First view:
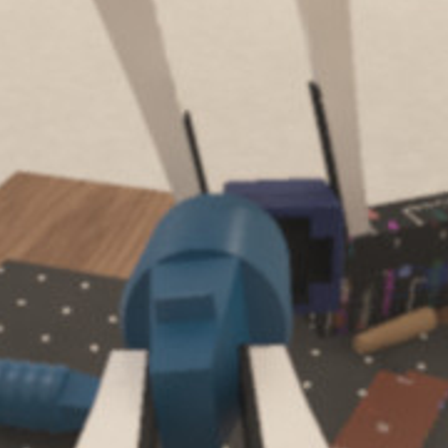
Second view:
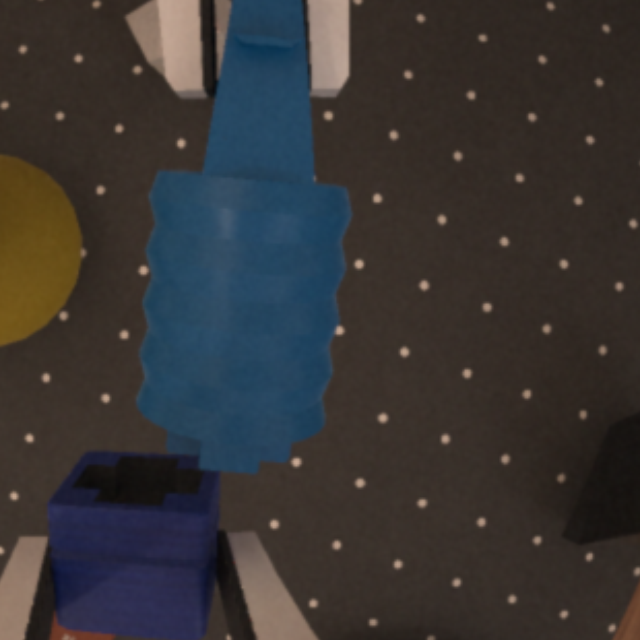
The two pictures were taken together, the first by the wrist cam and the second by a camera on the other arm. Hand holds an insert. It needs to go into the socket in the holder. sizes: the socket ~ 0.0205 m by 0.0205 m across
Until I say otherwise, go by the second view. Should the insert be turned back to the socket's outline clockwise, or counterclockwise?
clockwise
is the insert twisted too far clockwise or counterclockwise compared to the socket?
counterclockwise
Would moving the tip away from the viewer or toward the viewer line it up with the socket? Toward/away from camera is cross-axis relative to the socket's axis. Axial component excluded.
away
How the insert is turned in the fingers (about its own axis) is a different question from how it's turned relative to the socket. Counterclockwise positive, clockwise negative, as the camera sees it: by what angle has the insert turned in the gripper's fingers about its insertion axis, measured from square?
5.4°
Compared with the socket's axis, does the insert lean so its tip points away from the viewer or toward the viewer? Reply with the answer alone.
away
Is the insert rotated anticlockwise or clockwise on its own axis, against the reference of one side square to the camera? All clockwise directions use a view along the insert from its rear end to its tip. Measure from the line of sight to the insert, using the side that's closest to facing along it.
anticlockwise
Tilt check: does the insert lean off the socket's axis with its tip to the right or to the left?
left
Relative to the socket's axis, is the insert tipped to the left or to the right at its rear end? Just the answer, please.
right
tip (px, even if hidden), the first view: (219, 255)
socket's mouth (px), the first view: (285, 262)
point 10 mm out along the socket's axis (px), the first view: (291, 279)
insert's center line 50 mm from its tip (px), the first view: (198, 353)
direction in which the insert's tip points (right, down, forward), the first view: [0.14, -0.17, 0.98]
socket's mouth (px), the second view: (139, 478)
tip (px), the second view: (226, 447)
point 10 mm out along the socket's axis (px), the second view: (138, 421)
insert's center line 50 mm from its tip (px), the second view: (257, 106)
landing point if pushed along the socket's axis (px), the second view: (225, 495)
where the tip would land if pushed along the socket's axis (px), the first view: (217, 242)
